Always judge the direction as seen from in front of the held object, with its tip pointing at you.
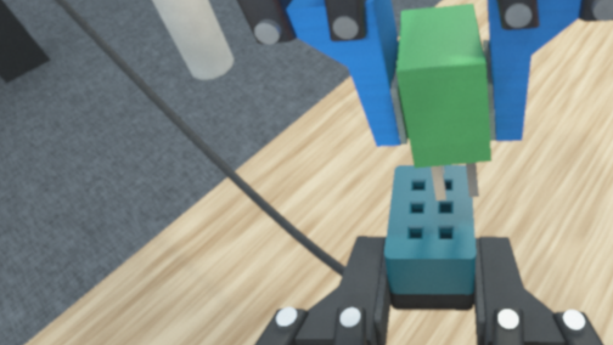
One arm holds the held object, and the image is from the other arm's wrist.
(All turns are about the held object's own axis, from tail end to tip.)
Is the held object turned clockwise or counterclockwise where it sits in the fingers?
clockwise
